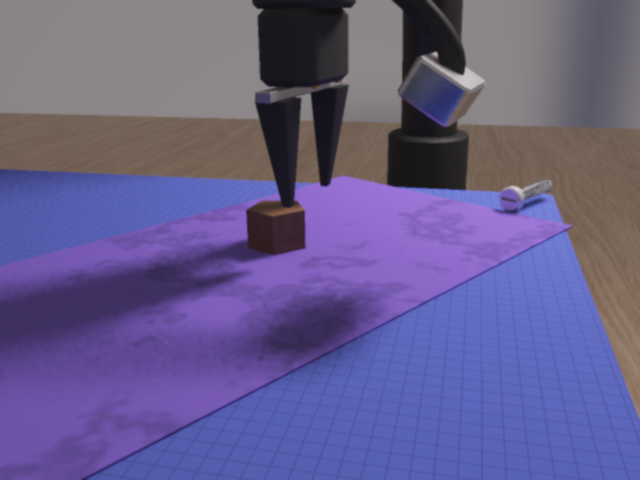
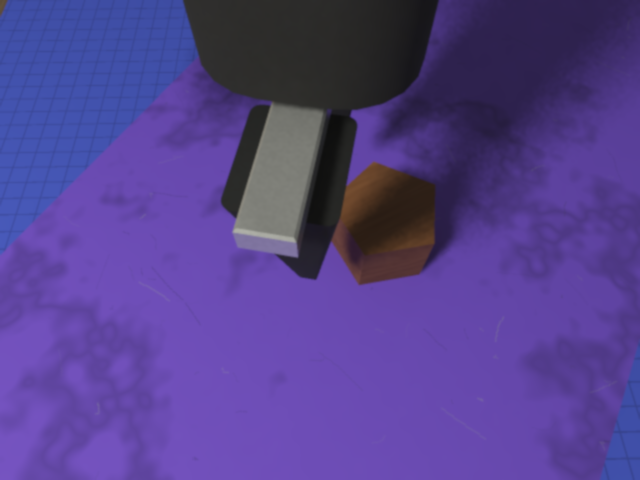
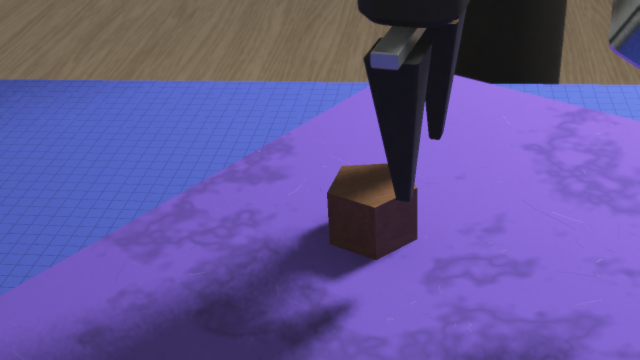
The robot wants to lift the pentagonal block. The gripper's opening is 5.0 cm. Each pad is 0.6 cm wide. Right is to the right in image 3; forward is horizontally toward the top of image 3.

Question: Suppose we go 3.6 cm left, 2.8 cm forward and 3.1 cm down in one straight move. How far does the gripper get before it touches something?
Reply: About 1.8 cm
